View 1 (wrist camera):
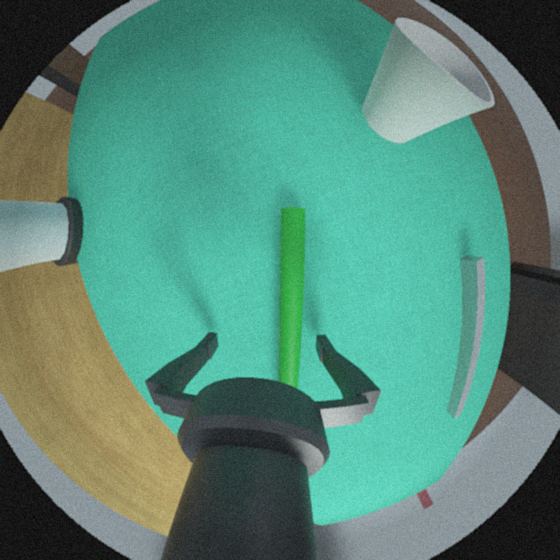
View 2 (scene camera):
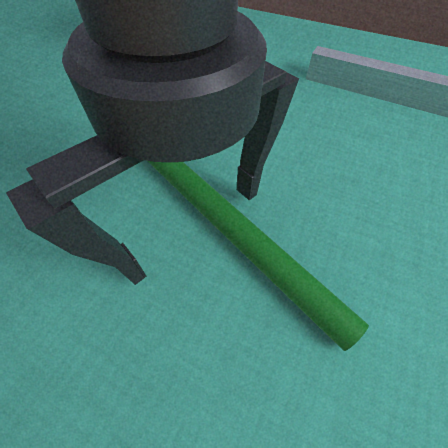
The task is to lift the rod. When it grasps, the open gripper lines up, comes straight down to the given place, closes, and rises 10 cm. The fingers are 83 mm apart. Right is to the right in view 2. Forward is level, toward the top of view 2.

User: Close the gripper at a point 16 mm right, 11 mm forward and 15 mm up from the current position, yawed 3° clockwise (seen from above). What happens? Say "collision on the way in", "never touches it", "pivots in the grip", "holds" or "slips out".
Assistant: never touches it
